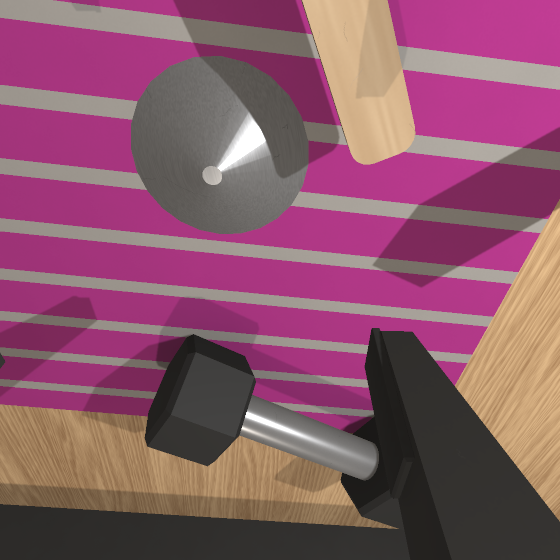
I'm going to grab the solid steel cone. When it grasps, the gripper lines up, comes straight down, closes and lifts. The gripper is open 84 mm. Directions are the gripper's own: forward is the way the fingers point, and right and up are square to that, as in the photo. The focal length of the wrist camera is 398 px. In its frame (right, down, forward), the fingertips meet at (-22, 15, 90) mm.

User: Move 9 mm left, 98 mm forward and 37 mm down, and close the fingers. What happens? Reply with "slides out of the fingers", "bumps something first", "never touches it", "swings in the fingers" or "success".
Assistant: never touches it
